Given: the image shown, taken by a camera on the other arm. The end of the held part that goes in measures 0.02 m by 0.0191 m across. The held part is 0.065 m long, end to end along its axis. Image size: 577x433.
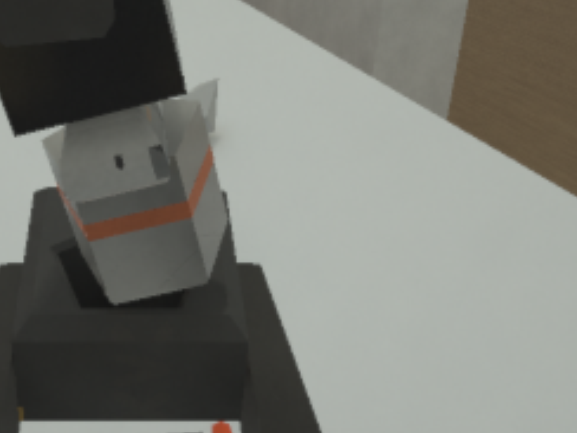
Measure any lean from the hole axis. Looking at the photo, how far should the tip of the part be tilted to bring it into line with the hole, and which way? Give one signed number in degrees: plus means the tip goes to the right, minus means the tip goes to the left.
-15°
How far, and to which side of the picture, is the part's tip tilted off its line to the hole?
15° to the right
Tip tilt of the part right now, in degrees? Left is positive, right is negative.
-15°
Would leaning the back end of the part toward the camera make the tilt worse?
No
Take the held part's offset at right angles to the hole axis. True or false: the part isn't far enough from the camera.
True
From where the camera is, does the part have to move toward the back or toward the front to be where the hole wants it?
back
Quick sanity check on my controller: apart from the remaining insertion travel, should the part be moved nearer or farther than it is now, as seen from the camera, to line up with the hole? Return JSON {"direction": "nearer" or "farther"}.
{"direction": "farther"}
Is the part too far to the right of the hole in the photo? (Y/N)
Y
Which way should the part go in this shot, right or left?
It should go left.
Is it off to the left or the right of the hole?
right
